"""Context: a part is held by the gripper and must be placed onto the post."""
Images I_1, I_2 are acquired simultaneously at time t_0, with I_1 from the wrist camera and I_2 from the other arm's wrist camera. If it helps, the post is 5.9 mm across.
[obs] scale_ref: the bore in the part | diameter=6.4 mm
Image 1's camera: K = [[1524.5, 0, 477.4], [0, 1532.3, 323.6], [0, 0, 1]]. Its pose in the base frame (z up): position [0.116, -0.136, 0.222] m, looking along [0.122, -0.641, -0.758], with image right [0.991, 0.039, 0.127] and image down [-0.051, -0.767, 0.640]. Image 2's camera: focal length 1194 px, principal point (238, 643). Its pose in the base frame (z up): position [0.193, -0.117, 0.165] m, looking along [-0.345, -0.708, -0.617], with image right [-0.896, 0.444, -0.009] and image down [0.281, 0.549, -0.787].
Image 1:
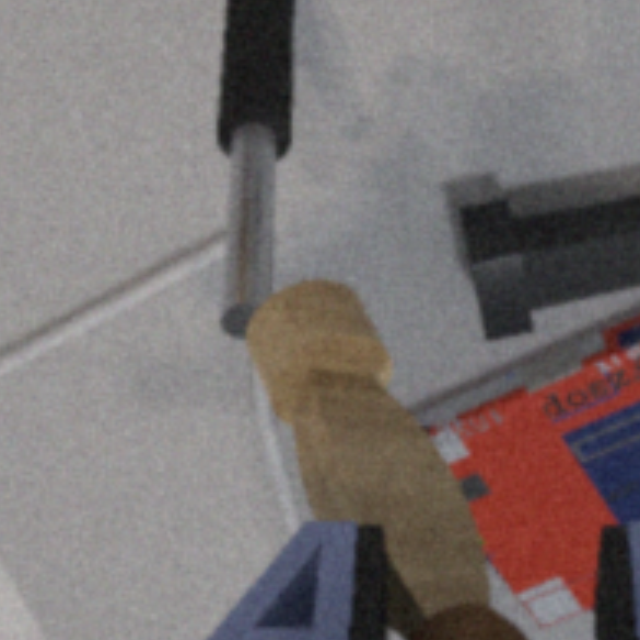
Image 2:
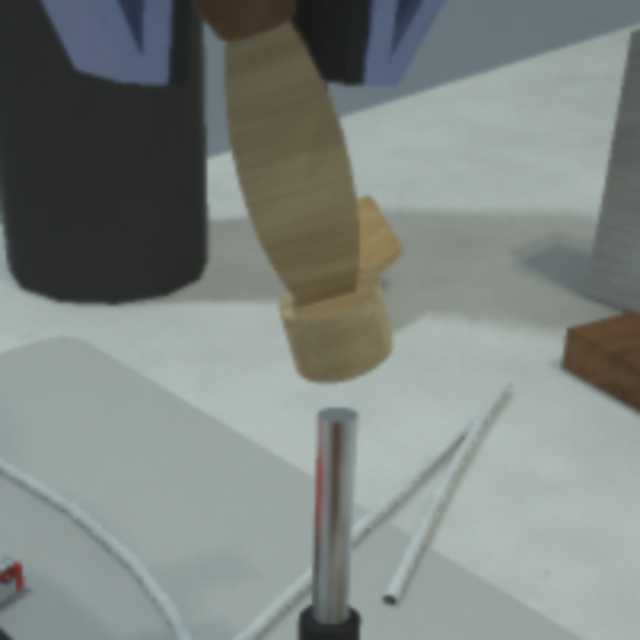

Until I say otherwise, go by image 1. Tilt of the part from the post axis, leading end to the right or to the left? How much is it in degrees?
Left, 19 degrees
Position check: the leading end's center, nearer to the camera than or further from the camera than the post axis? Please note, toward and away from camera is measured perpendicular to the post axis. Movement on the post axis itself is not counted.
Nearer
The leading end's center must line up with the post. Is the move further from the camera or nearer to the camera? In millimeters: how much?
Further, 14 mm
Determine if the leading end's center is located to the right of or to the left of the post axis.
Right
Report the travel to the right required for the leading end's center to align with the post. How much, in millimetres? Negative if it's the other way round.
-6
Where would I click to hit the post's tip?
(246, 322)
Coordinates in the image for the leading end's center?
(304, 324)
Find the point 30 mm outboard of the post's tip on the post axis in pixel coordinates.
(236, 530)
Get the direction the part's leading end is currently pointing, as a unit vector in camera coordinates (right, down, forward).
[-0.39, -0.66, 0.64]
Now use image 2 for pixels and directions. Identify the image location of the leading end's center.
(344, 357)
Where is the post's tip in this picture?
(337, 414)
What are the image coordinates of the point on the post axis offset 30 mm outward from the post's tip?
(346, 197)
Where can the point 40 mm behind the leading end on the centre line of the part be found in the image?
(258, 30)
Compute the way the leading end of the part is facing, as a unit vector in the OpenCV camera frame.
[0.29, 0.72, 0.63]
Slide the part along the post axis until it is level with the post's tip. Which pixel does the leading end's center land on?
(340, 455)
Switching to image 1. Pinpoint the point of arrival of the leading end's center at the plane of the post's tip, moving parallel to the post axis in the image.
(304, 237)
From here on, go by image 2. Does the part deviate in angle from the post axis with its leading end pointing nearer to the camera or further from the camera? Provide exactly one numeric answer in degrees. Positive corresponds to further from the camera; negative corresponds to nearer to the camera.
10
